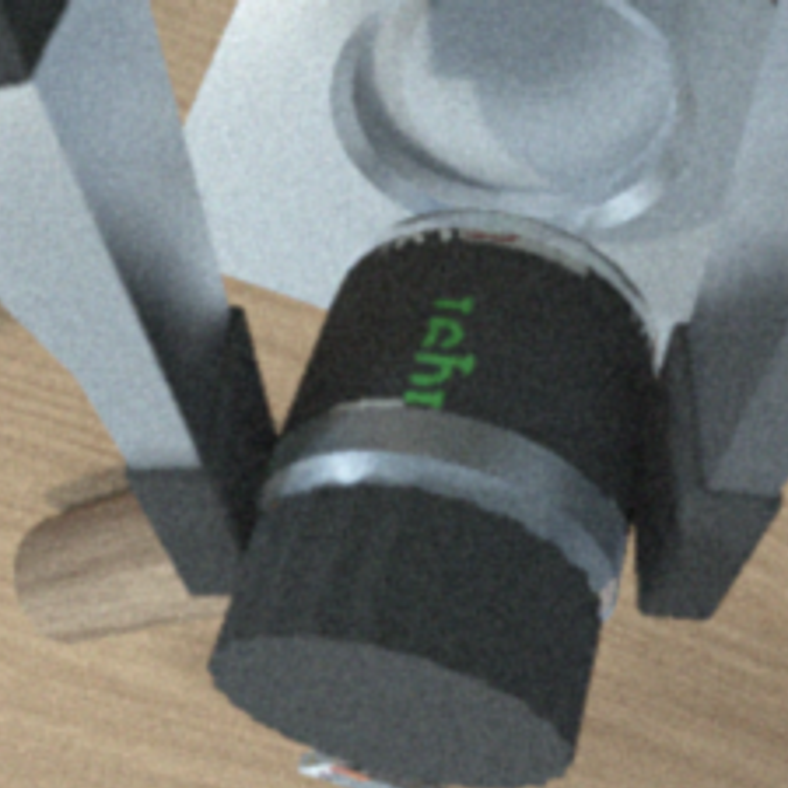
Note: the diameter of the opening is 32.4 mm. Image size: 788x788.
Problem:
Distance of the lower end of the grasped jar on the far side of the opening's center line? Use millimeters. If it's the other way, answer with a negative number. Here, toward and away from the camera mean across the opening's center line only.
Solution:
+8.4
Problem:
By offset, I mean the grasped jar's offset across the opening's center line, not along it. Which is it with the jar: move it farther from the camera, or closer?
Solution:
Move it closer to the camera, 8.4 mm.
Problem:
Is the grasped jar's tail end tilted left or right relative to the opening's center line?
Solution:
Left
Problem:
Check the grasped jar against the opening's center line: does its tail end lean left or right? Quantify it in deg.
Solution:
8° left
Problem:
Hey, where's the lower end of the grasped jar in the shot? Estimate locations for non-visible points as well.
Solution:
[501, 315]
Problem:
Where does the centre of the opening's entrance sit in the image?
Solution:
[512, 117]
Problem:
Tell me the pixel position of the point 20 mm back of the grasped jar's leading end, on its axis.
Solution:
[455, 481]
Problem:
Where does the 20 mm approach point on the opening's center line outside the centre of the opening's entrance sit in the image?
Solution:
[504, 245]
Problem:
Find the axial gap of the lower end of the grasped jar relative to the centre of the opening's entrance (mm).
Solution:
21.1
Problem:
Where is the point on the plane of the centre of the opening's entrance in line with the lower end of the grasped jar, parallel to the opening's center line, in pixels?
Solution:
[510, 177]
